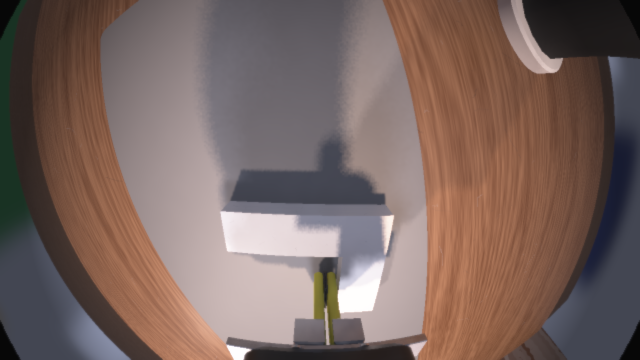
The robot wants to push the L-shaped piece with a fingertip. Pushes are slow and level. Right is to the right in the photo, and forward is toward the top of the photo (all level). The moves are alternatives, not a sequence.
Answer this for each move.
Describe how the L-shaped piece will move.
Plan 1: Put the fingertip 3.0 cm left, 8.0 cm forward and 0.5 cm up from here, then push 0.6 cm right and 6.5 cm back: It slides, and turns counterclockwise by about 40° (seen from above).
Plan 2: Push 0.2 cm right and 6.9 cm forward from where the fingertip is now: It slides along with almost no turn.
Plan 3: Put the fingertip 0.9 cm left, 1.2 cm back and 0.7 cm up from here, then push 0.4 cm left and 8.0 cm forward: It slides, and turns clockwise by about 20° (seen from above).
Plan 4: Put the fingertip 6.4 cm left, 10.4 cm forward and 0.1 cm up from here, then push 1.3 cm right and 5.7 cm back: It slides, and turns counterclockwise by about 20° (seen from above).
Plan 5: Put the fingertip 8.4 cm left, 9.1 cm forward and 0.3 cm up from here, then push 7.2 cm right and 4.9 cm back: It slides, and turns counterclockwise by about 20° (seen from above).
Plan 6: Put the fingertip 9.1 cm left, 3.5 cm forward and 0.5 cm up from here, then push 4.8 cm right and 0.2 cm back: It slides along with almost no turn.
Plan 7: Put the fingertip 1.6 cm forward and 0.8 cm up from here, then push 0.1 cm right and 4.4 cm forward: It slides along with almost no turn.
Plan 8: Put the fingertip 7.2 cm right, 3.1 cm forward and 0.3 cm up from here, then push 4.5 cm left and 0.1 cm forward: It slides along with almost no turn.
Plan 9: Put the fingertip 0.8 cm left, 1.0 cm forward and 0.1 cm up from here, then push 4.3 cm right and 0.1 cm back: It slides, and turns counterclockwise by about 20° (seen from above).
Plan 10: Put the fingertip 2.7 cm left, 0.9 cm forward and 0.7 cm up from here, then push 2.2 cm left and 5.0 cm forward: It slides, and turns clockwise by about 25° (seen from above).
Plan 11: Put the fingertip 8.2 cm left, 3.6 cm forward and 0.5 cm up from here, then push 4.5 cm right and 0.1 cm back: It slides along with almost no turn.
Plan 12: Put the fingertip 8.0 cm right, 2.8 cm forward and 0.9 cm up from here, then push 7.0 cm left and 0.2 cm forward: It slides along with almost no turn.
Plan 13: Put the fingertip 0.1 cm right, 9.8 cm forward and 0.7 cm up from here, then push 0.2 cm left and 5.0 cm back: It slides along with almost no turn.
